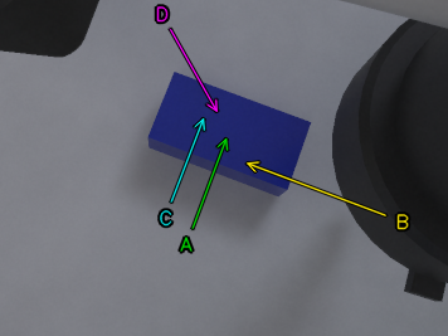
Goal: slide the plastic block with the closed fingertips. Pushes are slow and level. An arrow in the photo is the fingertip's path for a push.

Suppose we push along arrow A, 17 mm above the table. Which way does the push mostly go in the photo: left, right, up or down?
up

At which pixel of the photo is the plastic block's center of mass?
(227, 135)

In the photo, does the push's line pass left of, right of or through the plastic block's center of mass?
Through it

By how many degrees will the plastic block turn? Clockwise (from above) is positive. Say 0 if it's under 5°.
0
